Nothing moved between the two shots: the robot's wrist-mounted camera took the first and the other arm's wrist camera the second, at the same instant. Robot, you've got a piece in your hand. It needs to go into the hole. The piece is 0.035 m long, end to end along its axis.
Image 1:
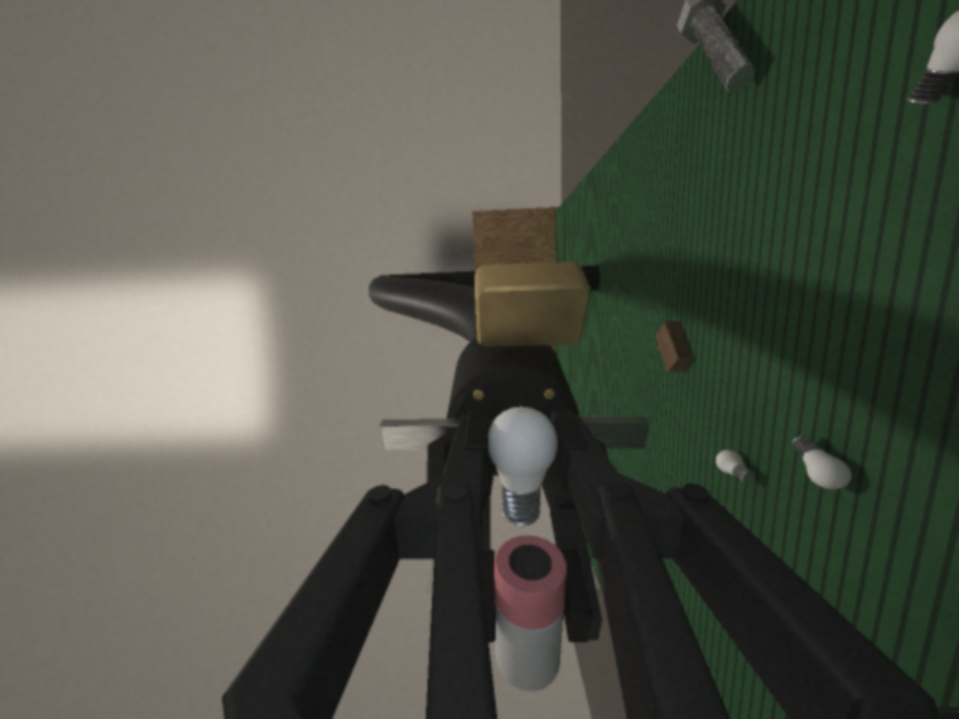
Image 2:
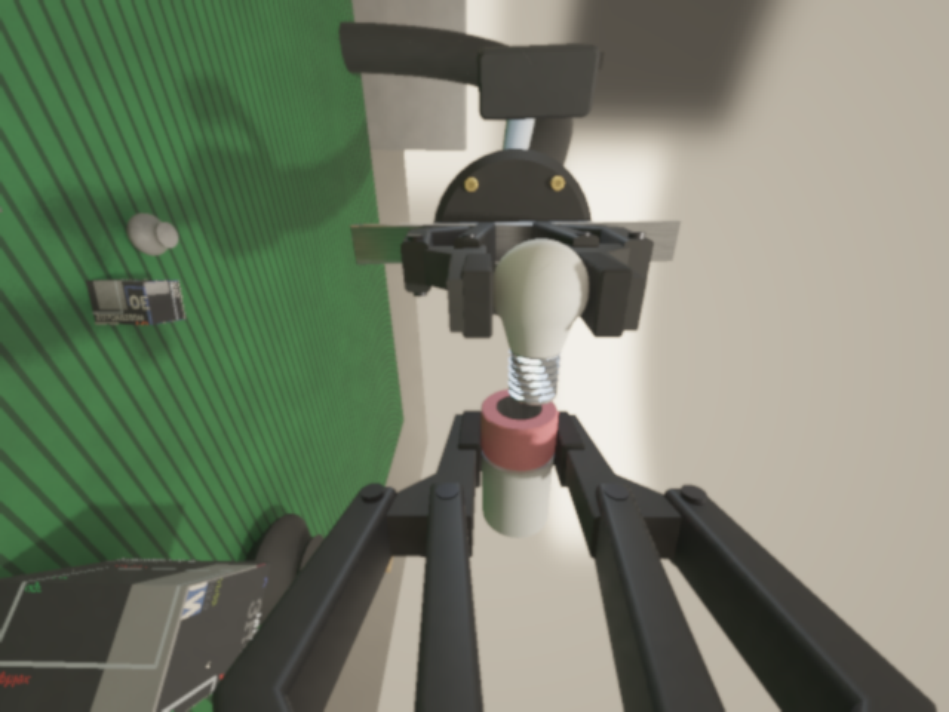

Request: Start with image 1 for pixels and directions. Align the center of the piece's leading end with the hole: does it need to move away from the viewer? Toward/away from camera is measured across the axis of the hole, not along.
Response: no

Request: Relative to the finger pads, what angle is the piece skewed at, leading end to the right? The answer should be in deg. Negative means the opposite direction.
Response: 0

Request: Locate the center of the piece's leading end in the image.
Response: [520, 513]

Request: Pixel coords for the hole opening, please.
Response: [530, 561]

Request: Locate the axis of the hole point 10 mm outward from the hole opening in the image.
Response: [531, 534]

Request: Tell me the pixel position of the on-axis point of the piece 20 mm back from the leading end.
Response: [521, 456]

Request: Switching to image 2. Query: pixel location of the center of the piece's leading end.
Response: [532, 392]

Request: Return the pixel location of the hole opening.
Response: [519, 406]

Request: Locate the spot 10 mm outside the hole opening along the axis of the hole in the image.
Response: [520, 374]

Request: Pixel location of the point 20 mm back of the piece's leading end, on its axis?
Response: [537, 312]

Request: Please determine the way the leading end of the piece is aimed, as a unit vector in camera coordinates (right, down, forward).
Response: [0.01, 0.90, 0.43]

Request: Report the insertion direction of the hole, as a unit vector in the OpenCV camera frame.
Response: [0.01, 0.90, 0.43]

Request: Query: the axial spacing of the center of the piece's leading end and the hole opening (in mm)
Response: 9.7 mm

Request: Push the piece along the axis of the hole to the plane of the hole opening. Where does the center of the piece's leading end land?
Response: [530, 426]

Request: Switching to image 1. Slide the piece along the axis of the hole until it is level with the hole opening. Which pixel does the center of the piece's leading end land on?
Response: [520, 538]

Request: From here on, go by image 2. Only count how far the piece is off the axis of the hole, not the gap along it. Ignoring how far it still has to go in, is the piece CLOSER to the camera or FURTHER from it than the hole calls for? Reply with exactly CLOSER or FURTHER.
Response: CLOSER

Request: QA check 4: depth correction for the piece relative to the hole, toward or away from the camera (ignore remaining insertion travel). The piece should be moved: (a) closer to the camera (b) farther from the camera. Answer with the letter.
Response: b
